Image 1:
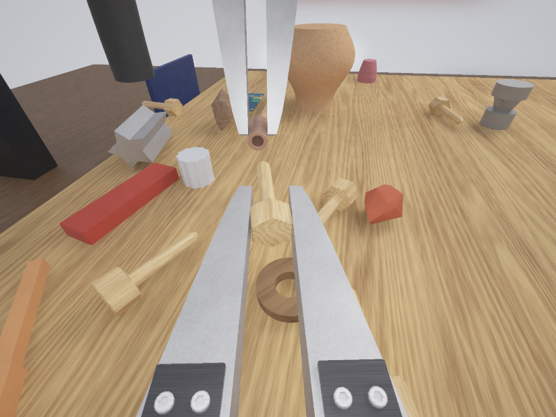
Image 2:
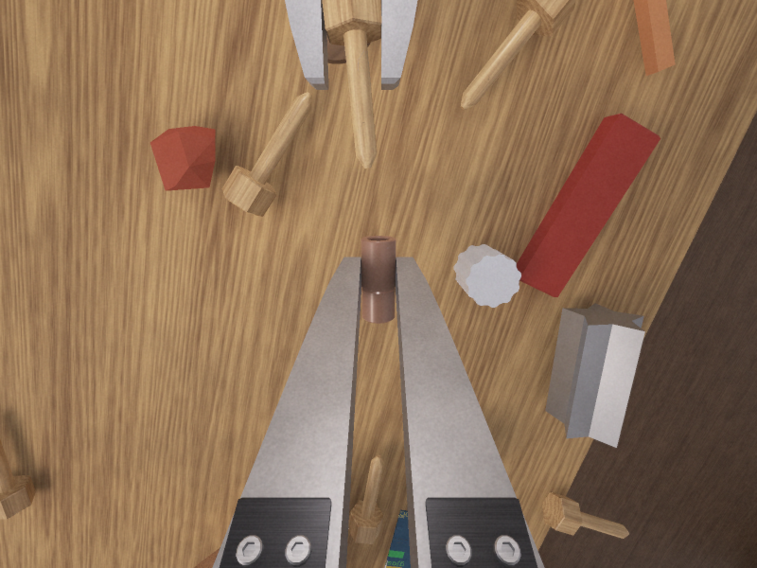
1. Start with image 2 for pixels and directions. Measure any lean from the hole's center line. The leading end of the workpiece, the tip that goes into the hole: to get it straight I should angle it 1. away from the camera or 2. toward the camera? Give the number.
1

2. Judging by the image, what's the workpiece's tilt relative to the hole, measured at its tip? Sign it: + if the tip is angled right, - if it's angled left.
5°

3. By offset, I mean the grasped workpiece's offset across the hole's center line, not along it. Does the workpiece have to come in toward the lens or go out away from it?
in

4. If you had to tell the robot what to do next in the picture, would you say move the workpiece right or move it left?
I'd say move it right.

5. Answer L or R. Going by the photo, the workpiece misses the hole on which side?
L
